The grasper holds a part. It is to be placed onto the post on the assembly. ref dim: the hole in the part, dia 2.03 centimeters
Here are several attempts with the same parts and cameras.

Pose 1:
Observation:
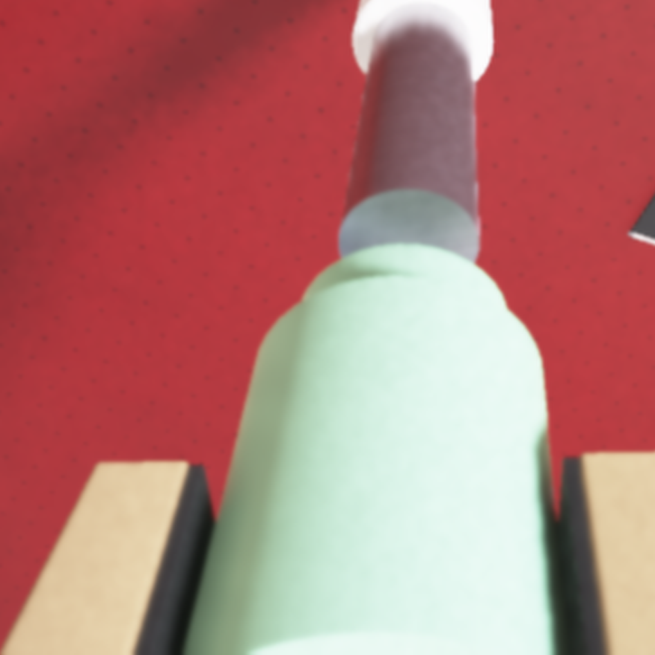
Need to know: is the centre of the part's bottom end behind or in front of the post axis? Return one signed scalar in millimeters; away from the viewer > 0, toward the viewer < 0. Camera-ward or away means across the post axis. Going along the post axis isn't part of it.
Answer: 0.0
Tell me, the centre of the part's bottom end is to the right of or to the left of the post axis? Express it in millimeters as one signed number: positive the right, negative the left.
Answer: 0.0
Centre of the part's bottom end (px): (403, 321)
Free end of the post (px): (408, 244)

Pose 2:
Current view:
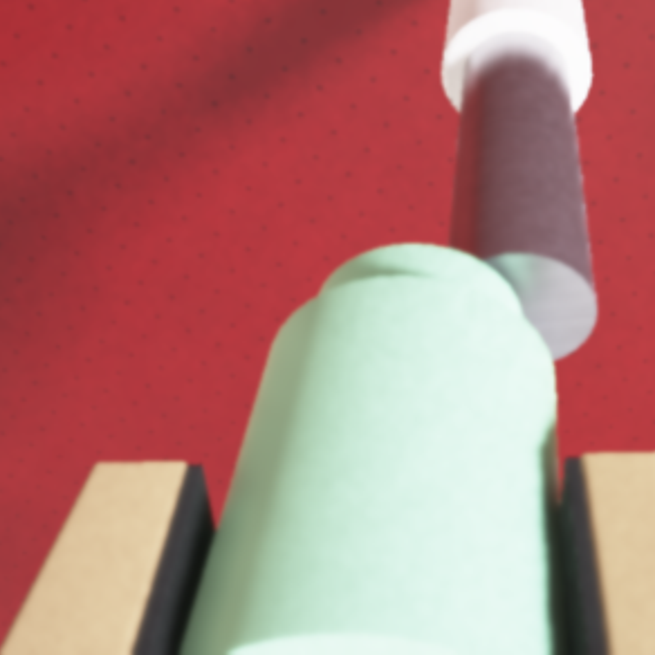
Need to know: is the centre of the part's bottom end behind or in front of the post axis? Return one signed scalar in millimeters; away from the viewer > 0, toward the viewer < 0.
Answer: 0.8
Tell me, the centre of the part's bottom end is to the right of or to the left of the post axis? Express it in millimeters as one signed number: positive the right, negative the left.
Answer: -12.0
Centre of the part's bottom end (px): (418, 321)
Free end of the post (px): (518, 312)

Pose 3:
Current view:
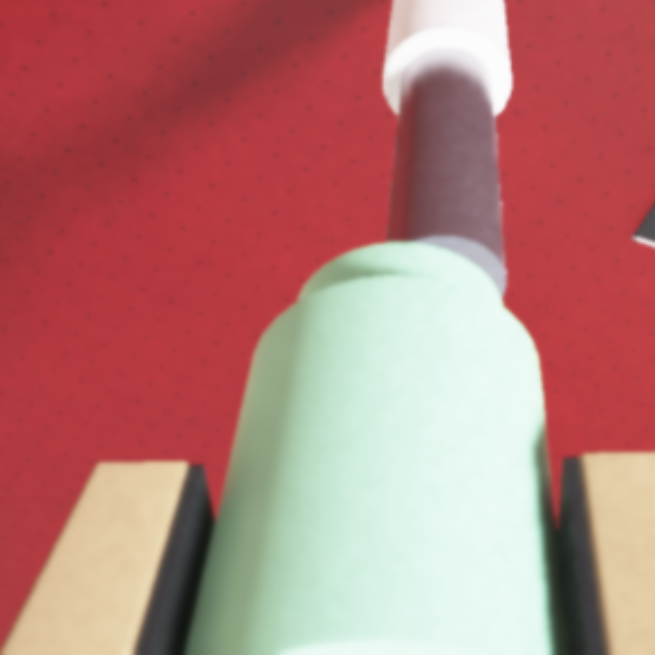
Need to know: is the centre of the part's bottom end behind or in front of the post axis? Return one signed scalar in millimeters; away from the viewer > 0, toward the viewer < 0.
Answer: -16.2
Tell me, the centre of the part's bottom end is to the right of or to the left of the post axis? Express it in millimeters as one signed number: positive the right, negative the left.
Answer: -5.6
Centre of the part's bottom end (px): (399, 318)
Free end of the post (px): (443, 282)

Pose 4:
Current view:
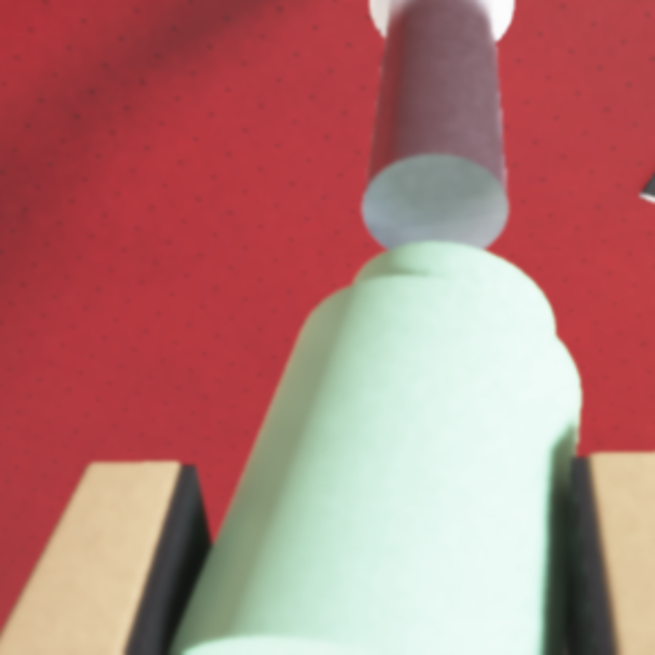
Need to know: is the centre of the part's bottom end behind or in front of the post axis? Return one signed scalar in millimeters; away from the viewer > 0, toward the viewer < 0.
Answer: 5.2
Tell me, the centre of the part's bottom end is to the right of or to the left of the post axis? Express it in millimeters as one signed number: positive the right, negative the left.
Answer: 2.1
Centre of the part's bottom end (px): (450, 317)
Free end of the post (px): (435, 210)

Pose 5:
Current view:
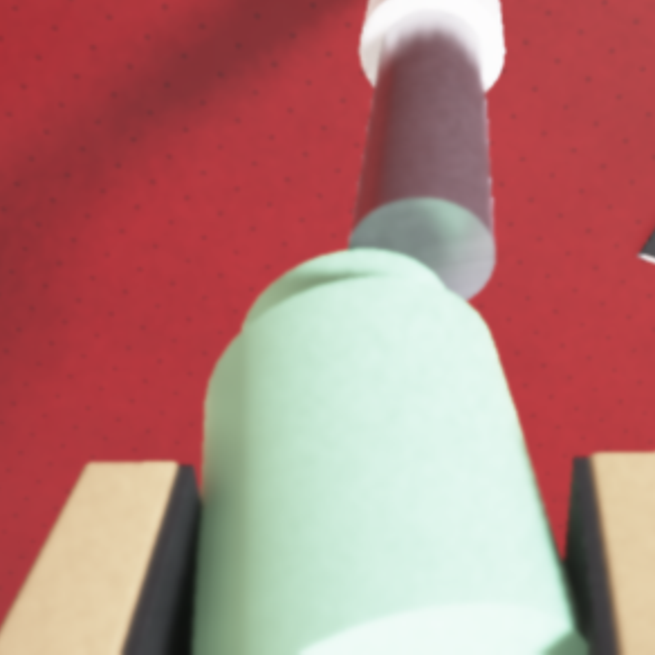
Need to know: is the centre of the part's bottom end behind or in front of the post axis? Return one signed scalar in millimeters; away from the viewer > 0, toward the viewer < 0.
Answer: 4.5
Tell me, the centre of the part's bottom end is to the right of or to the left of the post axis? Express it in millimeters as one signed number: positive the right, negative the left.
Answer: -8.0
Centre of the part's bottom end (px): (348, 330)
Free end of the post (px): (421, 257)

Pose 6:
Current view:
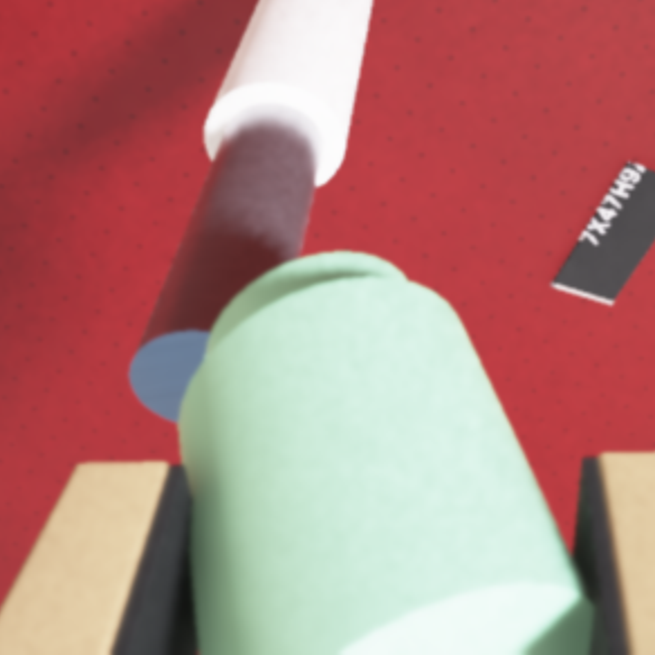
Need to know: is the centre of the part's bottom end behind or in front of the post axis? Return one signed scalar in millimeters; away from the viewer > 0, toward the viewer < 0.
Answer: -21.2
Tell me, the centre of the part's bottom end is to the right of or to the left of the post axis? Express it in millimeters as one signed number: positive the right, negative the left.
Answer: 12.4
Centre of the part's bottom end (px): (314, 335)
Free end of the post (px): (200, 381)

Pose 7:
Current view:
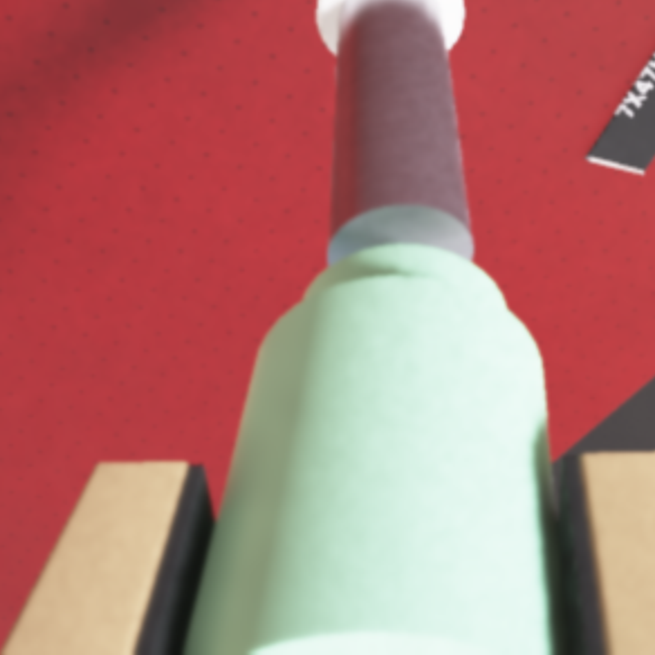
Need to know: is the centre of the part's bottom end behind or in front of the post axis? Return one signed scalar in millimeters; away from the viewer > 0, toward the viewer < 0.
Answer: 0.3
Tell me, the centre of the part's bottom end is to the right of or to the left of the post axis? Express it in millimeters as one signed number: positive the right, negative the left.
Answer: 0.0
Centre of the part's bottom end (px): (403, 321)
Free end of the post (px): (400, 255)

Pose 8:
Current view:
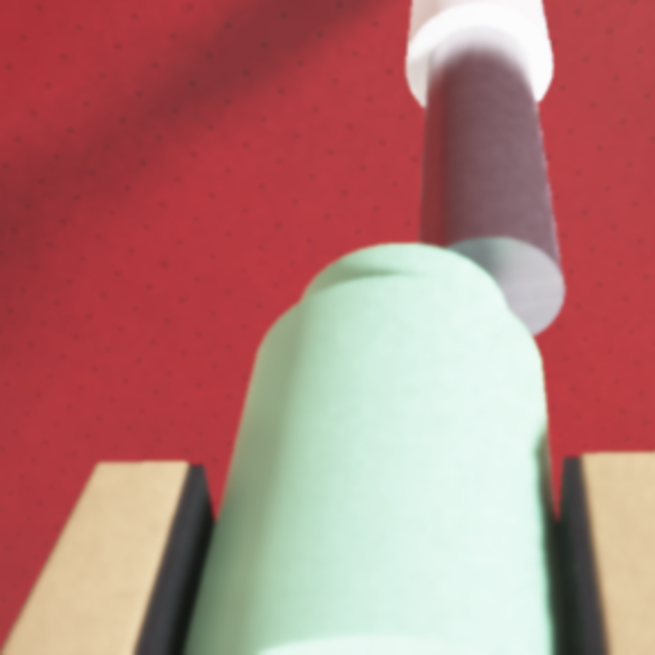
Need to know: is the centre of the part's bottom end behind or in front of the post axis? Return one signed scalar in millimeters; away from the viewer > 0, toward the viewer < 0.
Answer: -0.2
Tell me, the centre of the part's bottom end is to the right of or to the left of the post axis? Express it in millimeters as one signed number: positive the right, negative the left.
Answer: -10.5
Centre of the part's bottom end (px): (403, 320)
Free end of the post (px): (489, 294)
